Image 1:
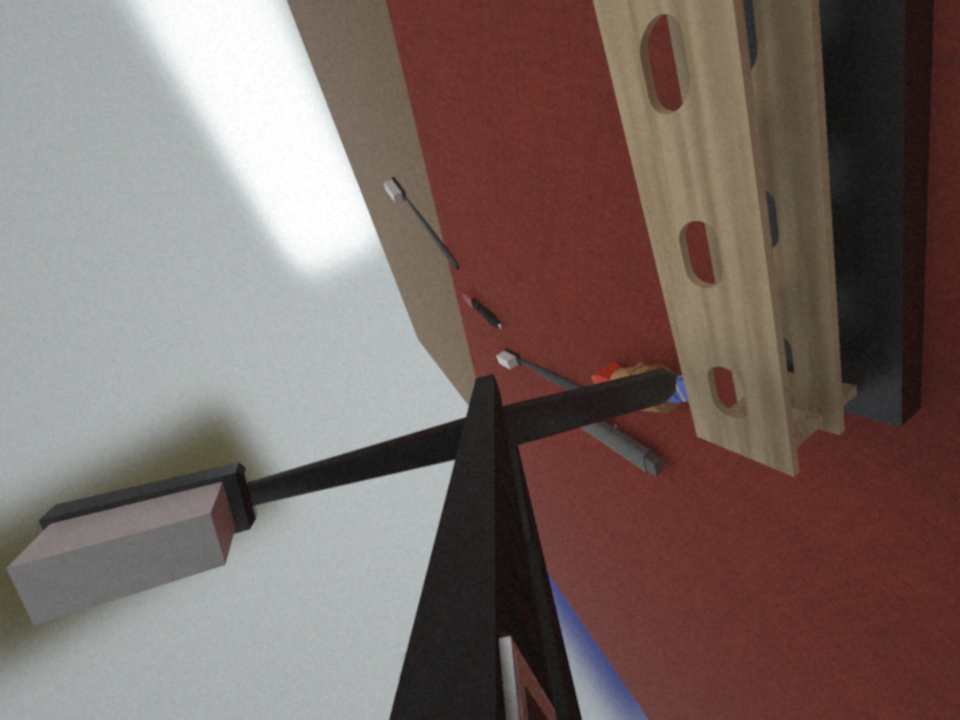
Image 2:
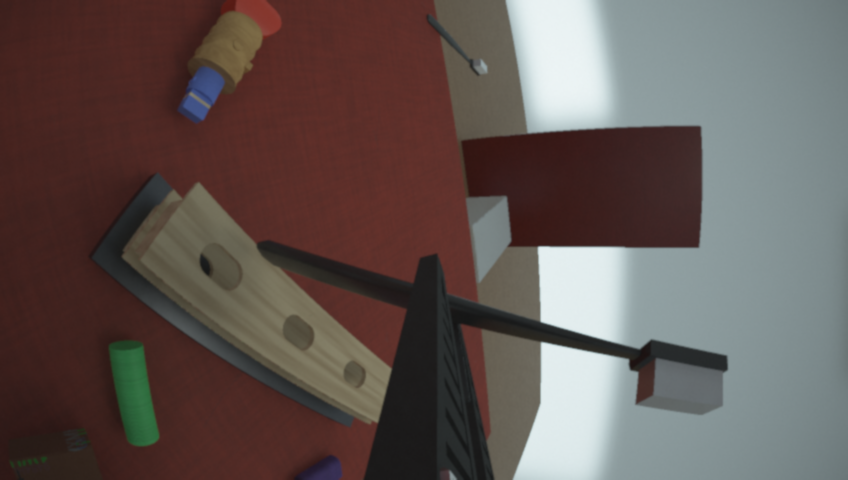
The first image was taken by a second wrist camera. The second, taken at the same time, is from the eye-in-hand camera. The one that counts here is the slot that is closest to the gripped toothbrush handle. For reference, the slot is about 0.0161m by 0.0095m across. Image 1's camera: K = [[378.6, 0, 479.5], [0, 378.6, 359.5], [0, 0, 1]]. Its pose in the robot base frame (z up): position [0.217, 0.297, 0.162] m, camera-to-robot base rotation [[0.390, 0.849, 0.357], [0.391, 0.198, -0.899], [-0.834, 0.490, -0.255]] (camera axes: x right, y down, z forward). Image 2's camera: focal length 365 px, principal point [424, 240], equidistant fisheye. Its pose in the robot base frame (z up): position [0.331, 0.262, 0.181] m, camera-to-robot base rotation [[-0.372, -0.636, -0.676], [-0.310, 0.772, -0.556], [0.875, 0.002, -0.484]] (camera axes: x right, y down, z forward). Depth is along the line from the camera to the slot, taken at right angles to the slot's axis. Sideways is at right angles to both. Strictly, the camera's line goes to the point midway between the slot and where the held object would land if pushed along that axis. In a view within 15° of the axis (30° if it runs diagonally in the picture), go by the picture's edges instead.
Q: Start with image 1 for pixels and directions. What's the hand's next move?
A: Swing the gripped toothbrush handle's tail end 14° toward the bottom of the picture and 15° further from the camera, pivoting on its leading end. Move the gripped toothbrush handle 10.0 mm toward the bottom of the picture and 4.2 mm nearer to the camera. Then guide it straight in.

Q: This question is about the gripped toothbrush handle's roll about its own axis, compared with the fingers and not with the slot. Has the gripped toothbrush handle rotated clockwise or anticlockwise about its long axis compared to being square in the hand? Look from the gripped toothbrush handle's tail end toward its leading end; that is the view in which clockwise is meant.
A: Anticlockwise

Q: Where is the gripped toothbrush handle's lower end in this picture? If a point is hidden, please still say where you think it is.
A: [672, 383]

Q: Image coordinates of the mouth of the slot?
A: [726, 392]

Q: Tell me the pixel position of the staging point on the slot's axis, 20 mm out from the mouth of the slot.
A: [673, 433]

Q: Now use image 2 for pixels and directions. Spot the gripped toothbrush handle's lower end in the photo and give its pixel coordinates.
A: [261, 249]

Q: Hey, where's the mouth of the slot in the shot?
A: [221, 267]

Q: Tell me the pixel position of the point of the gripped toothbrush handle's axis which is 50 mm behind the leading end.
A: [427, 301]

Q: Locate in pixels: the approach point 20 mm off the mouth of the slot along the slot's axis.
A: [261, 271]

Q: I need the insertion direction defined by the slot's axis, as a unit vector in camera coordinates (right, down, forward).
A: [-0.87, 0.00, 0.48]

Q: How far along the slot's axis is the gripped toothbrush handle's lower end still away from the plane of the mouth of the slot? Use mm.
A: 6.9 mm

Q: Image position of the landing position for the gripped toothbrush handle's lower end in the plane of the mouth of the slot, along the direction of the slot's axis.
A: [248, 249]

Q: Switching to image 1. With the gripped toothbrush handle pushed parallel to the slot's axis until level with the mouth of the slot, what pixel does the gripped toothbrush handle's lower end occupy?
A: [689, 370]

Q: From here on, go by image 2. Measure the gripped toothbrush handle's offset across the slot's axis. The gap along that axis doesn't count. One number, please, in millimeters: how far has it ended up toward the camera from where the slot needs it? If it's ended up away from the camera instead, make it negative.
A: -9.1 mm

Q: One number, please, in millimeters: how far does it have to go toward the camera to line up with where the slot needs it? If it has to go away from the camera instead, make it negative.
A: +9.1 mm

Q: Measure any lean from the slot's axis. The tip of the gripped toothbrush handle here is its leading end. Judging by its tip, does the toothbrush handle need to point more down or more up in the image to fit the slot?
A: down

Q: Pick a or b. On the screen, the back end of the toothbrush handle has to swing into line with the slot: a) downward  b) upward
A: b
